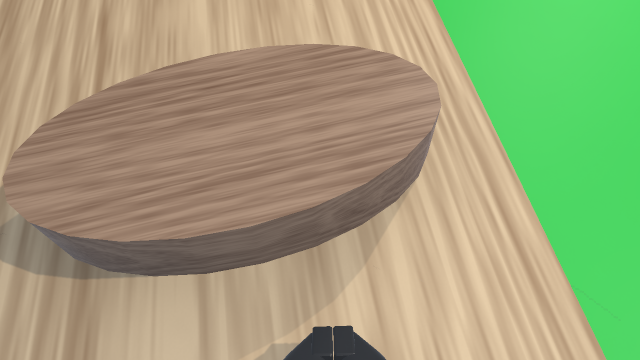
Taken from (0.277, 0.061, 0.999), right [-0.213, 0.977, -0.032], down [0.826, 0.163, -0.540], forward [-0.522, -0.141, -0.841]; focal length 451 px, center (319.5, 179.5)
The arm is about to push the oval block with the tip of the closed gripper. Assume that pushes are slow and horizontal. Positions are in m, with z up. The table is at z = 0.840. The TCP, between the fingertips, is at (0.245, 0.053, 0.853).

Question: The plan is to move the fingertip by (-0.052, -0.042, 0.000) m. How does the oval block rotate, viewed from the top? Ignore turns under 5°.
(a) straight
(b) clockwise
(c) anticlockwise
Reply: a

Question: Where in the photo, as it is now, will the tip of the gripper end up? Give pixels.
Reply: (251, 182)

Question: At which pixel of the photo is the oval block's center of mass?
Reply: (238, 153)

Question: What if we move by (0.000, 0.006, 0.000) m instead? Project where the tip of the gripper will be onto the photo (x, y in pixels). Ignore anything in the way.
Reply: (351, 347)

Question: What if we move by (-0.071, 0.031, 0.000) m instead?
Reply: (450, 174)

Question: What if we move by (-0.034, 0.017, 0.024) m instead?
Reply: (409, 222)
